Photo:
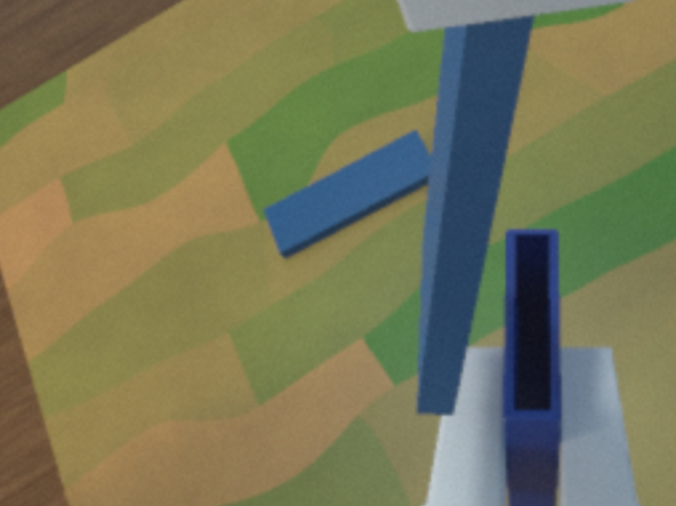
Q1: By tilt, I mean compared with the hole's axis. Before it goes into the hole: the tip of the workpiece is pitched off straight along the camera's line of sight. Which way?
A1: Toward the lens
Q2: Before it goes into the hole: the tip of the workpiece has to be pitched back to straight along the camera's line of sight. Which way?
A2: Away from the lens
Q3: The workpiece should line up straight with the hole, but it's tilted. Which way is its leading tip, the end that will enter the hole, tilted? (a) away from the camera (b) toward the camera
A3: b
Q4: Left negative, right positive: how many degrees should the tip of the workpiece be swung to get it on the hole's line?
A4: 10°
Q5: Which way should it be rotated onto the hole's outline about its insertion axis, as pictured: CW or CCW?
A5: CW
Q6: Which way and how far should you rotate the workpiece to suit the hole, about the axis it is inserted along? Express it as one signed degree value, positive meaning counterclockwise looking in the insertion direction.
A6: -2°
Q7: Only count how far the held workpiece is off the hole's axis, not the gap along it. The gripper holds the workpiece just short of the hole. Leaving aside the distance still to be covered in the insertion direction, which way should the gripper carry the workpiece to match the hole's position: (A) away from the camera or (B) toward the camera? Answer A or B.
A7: A
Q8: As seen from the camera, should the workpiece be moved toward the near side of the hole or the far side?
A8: far
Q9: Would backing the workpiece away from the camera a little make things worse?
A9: No
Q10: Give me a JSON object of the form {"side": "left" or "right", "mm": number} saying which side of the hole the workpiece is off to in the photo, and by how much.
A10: {"side": "left", "mm": 12.2}
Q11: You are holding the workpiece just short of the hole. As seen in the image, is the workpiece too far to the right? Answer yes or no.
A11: No
